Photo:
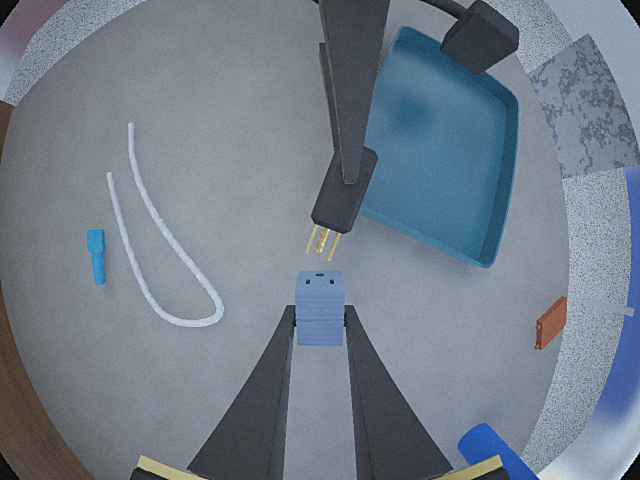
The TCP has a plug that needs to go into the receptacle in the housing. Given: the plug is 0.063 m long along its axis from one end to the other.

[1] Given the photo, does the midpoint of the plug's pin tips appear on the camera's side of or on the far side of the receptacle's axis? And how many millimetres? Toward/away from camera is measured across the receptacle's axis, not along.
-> Far side, 7.2 mm
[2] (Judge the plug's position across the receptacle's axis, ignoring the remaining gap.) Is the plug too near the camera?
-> No
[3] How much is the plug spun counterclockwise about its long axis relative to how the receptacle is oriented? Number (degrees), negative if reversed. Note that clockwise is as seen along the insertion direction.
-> 0
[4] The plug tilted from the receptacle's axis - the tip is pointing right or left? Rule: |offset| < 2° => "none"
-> Left
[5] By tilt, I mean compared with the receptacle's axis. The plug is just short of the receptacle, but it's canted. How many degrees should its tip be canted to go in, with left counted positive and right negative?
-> -20°
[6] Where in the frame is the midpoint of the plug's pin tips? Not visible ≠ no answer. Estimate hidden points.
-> (317, 254)
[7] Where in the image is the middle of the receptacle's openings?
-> (320, 278)
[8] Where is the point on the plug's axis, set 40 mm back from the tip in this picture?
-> (342, 188)
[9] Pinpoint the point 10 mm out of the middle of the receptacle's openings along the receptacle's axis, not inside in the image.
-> (320, 261)
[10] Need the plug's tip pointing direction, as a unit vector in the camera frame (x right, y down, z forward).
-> [-0.35, 0.92, 0.16]
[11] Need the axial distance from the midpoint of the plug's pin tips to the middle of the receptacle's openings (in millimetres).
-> 11.9 mm
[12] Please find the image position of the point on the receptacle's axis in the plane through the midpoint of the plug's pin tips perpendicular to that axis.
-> (320, 257)
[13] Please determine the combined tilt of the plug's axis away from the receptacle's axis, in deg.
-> 20°
